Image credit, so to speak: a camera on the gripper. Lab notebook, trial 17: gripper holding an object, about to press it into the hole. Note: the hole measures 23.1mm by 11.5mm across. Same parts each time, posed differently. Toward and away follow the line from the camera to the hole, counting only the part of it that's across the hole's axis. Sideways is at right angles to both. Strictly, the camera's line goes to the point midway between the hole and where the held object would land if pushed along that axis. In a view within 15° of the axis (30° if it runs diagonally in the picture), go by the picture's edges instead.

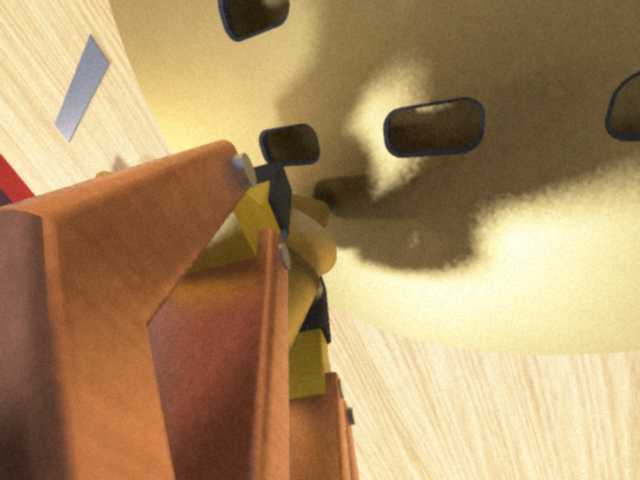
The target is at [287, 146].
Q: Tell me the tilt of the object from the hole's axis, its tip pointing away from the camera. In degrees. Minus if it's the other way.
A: 4
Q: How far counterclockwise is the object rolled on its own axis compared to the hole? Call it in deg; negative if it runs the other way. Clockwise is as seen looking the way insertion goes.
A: -19
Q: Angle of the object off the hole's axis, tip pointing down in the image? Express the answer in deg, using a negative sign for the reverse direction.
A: -9
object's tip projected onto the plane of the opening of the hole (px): [308, 202]

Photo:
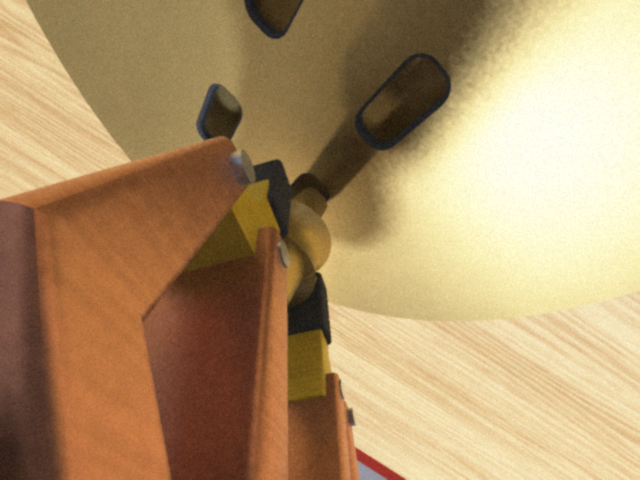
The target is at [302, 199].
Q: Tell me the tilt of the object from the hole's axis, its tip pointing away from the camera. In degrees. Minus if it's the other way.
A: 5
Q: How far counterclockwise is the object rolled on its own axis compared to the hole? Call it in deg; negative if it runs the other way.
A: -4
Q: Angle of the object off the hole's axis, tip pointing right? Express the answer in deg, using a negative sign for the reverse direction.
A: -2
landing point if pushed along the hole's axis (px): [306, 203]

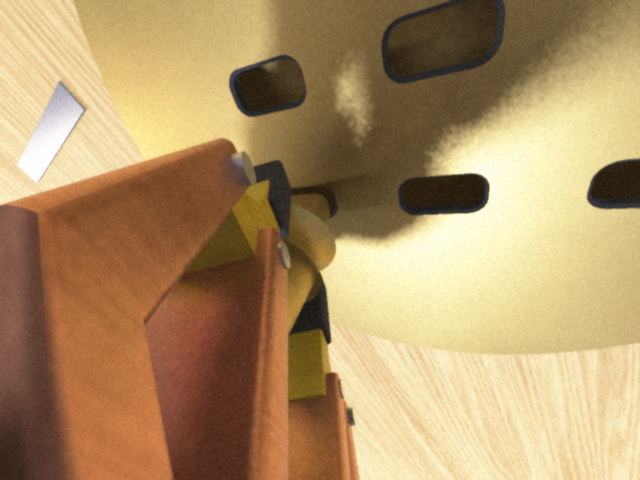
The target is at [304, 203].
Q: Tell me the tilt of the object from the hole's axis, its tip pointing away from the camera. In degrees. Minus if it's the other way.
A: 0
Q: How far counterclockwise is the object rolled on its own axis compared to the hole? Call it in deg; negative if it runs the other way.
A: 0
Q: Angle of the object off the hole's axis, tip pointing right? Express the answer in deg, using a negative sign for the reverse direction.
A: 0
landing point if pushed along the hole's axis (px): [304, 202]

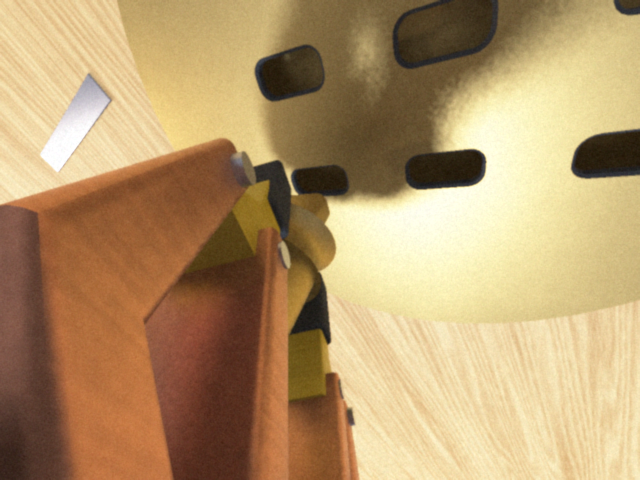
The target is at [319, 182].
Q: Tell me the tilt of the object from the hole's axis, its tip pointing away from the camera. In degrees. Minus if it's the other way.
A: 0
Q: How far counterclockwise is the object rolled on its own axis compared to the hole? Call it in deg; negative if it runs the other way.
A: 0
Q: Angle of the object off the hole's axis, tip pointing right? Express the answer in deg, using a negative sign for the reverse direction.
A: 0
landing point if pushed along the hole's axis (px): [319, 182]

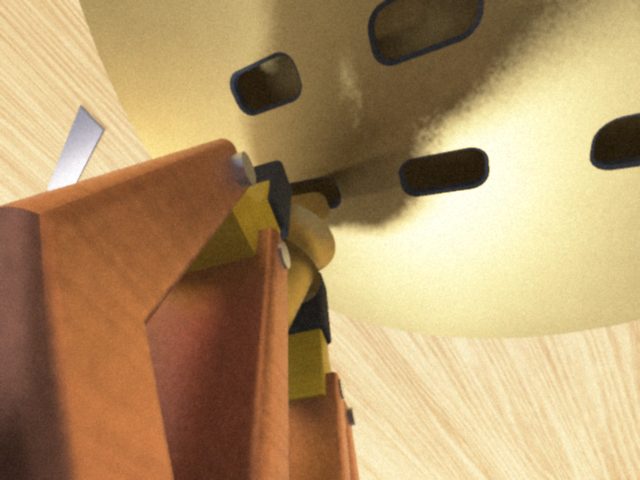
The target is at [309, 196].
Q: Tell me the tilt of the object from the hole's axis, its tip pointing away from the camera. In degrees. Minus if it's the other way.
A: 0
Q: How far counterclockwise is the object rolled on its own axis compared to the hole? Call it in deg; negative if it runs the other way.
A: 0
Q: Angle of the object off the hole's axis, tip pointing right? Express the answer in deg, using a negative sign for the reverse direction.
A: 0
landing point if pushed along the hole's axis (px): [309, 196]

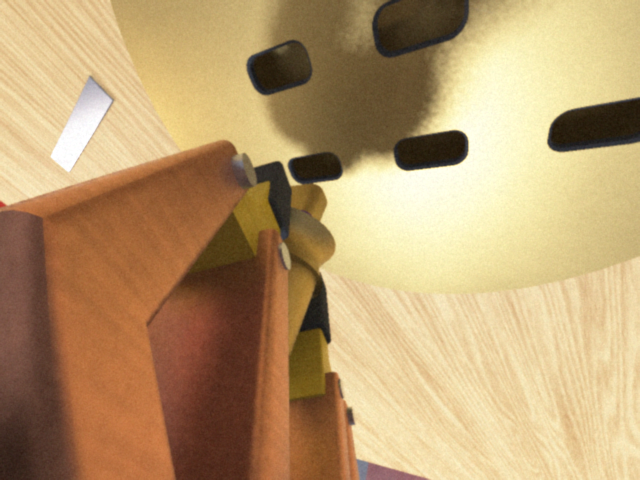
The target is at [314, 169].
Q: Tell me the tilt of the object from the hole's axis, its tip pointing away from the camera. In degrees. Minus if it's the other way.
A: -4
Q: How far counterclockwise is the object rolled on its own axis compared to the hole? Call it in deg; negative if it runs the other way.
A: 0
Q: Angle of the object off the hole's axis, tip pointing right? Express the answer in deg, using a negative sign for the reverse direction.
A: -4
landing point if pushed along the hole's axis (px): [322, 158]

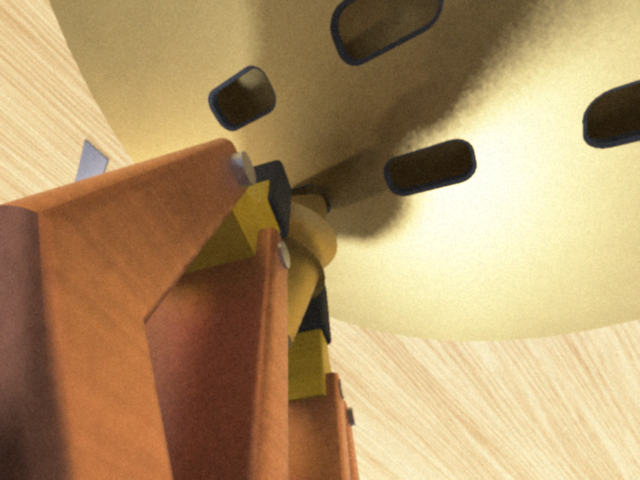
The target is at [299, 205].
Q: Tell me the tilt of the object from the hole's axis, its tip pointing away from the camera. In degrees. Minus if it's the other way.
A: 3
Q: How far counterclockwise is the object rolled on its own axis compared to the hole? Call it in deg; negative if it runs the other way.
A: -12
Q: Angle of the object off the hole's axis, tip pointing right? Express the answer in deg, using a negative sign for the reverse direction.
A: -2
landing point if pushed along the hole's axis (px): [302, 202]

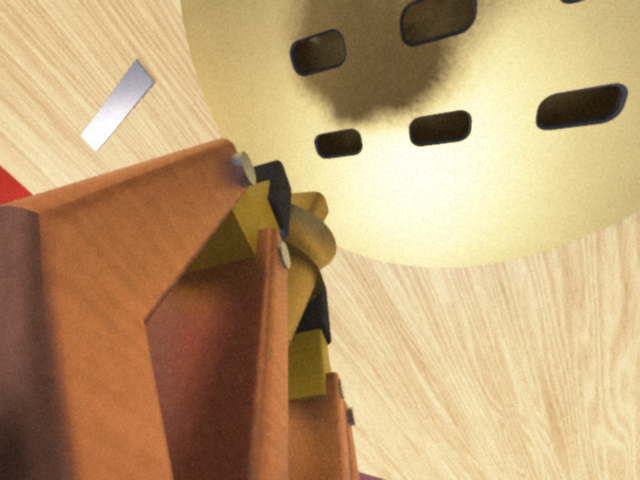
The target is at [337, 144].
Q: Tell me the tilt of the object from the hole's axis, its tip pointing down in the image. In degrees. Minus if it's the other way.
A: -2
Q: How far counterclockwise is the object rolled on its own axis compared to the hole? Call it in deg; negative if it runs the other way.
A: 0
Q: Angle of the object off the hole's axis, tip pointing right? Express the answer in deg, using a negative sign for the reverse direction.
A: -1
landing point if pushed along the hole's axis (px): [342, 144]
